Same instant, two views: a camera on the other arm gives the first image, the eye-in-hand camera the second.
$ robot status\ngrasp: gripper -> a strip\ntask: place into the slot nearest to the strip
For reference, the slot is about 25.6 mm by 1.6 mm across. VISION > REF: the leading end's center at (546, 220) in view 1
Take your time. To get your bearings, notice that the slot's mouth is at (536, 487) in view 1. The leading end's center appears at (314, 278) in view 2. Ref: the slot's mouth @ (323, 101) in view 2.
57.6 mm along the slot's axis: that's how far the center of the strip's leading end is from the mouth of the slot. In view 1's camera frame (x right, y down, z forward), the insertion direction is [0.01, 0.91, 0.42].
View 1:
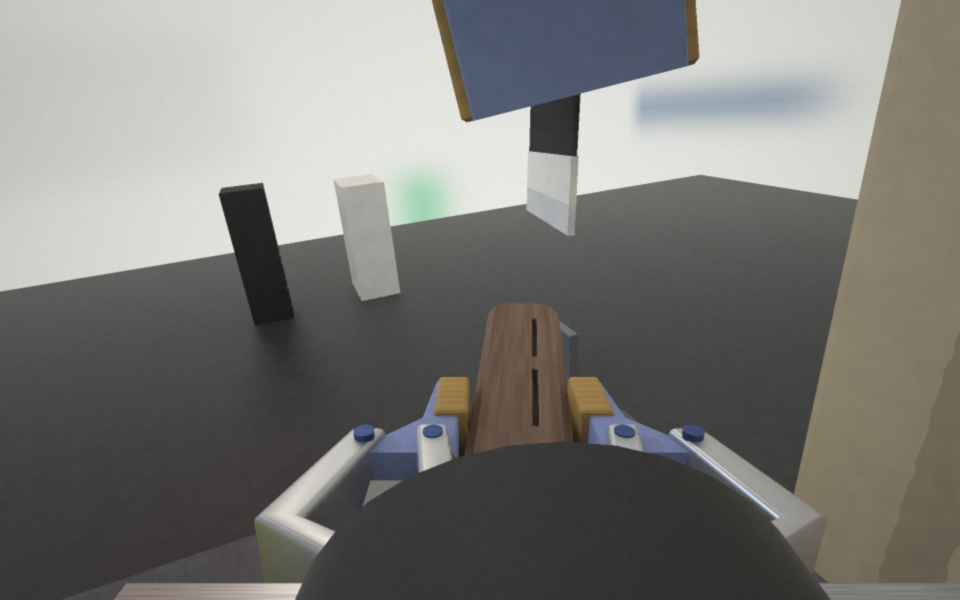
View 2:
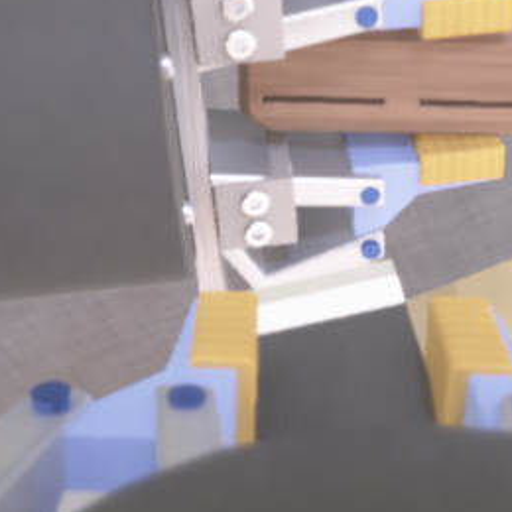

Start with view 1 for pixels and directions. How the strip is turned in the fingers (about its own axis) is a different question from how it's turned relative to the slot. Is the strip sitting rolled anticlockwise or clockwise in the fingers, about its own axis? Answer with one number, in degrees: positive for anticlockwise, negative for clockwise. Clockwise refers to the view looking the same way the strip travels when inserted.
+13
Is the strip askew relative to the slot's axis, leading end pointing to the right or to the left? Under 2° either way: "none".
none
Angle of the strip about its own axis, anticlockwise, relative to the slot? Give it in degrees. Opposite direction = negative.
+13
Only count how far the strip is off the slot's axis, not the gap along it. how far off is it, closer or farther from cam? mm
closer, 3.2 mm
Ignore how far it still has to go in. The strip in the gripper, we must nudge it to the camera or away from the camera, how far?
Away from the camera, 3.2 mm.
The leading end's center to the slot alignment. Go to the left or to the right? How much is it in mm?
right, 0.5 mm
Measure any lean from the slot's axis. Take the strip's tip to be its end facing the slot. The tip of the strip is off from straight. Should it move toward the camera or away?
away
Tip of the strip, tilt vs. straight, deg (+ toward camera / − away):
7°
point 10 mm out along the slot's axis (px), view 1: (538, 449)
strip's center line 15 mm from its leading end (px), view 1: (550, 117)
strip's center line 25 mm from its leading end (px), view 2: (340, 396)
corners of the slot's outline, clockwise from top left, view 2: (261, 96), (385, 99), (384, 106), (261, 102)
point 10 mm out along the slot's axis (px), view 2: (324, 126)
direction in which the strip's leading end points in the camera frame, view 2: [-0.11, -0.53, 0.84]
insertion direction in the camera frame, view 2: [0.01, -0.53, 0.85]
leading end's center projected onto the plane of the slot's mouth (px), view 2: (308, 97)
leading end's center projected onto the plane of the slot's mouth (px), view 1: (533, 498)
